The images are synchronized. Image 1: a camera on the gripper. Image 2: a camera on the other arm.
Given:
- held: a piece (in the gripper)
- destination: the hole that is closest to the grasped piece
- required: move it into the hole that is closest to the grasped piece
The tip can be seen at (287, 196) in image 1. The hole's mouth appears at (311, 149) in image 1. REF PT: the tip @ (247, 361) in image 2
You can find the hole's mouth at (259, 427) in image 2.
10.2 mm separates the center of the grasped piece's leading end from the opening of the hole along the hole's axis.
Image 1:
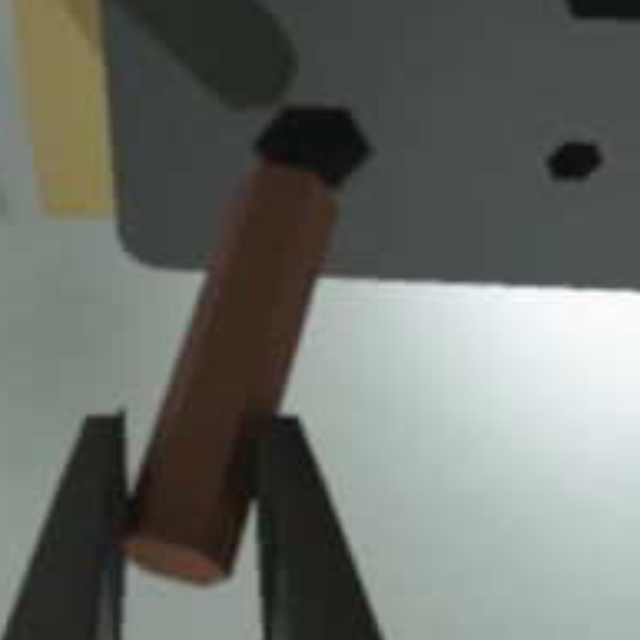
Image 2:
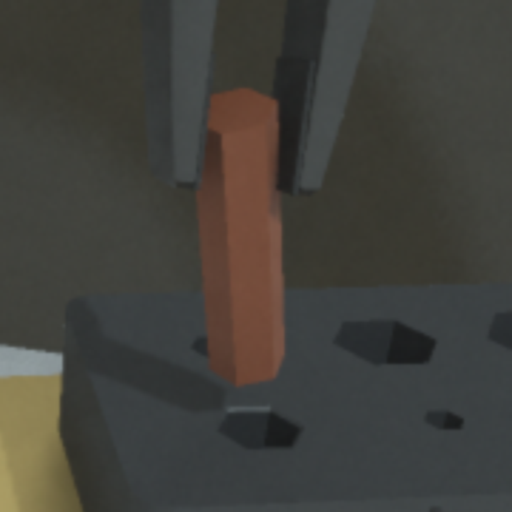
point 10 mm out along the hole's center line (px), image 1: (310, 210)
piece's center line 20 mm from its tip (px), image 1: (237, 353)
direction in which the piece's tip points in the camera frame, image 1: [0.28, -0.85, 0.45]
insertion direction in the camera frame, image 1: [0.08, -0.78, 0.62]
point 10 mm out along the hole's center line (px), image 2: (267, 369)
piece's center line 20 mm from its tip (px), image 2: (241, 253)
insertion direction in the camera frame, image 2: [-0.02, 0.84, 0.54]
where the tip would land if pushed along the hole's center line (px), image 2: (238, 420)
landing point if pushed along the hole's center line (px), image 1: (289, 134)
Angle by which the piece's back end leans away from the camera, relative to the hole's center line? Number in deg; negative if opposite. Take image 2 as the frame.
-14
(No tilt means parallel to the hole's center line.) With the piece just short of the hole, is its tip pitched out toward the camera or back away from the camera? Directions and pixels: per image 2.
Back away from the camera
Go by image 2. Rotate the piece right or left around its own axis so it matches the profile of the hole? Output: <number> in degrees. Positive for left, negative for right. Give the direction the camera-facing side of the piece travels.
0
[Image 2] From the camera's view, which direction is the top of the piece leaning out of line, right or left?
Left
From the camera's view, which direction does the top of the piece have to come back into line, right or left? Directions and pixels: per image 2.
Right
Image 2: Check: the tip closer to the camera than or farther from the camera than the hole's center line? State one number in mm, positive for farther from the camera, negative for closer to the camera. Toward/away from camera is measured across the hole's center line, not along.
1
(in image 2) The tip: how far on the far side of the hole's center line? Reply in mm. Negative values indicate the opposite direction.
1
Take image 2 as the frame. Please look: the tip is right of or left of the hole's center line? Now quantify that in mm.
3 mm left
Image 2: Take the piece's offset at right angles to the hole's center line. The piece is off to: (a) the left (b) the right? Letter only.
a
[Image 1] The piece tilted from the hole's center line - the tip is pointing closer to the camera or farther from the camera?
closer
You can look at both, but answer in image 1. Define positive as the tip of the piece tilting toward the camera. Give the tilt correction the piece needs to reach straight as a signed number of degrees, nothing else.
-10
